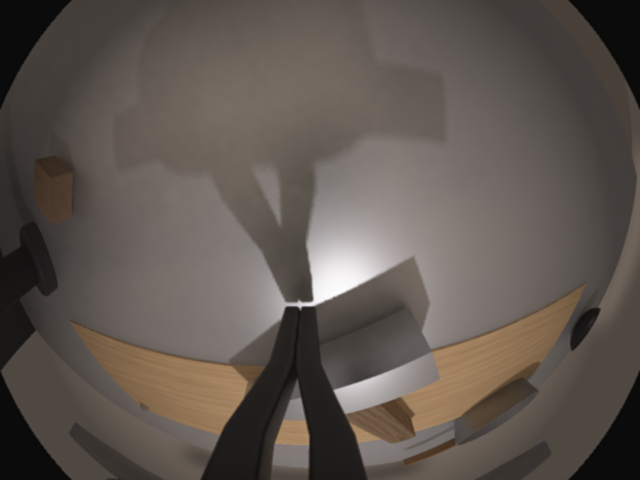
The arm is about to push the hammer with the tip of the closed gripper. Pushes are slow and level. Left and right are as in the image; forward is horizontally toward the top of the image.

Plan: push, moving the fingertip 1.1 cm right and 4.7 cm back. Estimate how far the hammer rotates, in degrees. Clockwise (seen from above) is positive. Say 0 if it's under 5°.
-8

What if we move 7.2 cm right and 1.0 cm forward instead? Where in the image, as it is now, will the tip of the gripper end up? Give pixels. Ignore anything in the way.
(452, 292)

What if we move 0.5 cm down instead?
(301, 311)

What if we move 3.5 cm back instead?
(304, 362)
